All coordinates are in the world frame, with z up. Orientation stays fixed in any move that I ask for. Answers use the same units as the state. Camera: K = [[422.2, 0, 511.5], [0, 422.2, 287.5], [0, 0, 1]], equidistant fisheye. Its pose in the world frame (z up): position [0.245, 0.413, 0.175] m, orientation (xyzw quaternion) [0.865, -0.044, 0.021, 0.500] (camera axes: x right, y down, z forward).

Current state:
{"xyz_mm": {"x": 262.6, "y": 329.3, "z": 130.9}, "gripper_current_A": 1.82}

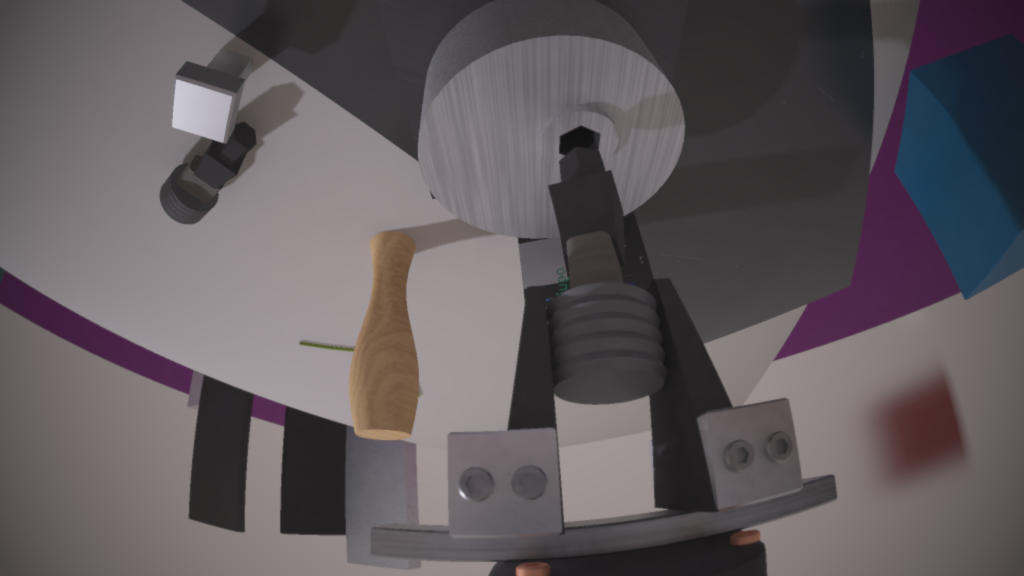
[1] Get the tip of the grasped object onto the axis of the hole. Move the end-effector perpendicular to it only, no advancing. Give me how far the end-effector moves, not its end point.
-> {"x": 1.5, "y": -2.3, "z": 0.0}
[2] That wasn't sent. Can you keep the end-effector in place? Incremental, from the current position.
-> {"x": 0.0, "y": 0.0, "z": 0.0}
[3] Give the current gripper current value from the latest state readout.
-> 1.82 A
